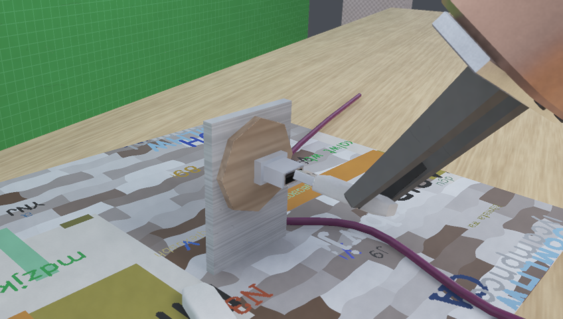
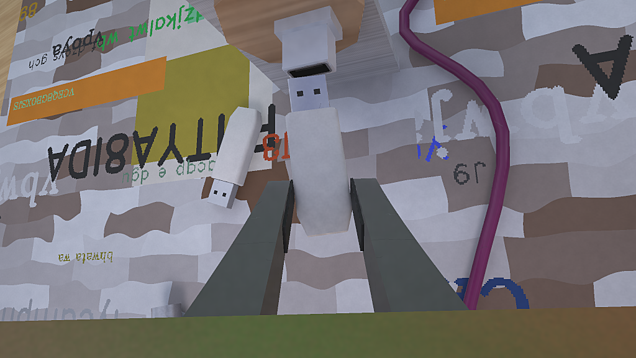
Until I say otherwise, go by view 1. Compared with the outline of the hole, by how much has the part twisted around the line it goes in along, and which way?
Clockwise, 20°.
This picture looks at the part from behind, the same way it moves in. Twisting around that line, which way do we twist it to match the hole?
Counterclockwise.
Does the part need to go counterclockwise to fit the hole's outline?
Yes
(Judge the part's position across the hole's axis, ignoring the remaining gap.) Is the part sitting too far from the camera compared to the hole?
No
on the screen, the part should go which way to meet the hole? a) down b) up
a
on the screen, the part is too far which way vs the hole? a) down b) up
b
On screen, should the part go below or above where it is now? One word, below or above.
below
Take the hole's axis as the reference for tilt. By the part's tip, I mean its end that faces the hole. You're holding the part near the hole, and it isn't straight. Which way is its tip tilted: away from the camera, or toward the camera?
toward
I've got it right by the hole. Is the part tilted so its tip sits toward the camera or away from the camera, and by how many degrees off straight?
Tip toward the camera, 6°
